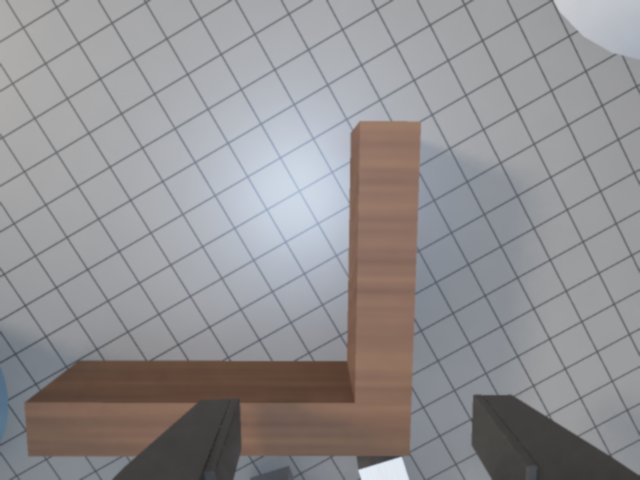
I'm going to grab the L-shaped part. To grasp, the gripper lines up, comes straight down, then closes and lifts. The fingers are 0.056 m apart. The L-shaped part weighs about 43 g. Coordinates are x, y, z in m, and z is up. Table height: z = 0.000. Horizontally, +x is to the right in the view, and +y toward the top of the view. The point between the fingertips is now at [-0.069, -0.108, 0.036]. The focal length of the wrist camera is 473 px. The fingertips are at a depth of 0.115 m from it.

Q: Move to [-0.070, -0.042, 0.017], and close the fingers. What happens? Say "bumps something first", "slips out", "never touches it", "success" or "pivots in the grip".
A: success

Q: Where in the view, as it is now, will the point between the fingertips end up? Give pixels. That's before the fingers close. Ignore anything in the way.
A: [348, 152]

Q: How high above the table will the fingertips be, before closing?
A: 0.017 m
